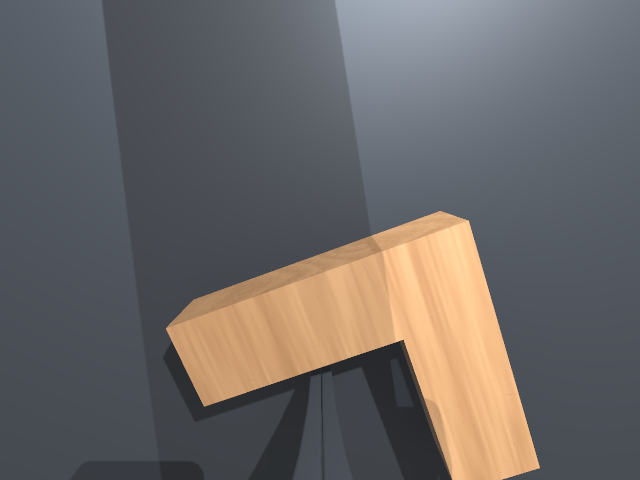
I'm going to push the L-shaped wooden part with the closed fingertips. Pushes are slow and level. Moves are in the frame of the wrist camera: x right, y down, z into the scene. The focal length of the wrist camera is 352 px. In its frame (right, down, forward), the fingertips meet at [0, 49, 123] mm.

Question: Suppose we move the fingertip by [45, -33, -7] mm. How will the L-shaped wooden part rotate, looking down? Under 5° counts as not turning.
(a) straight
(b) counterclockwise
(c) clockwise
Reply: b

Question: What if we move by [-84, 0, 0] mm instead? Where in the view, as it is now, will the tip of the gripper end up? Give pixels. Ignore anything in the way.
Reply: [79, 381]

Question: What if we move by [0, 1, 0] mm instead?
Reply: [321, 384]
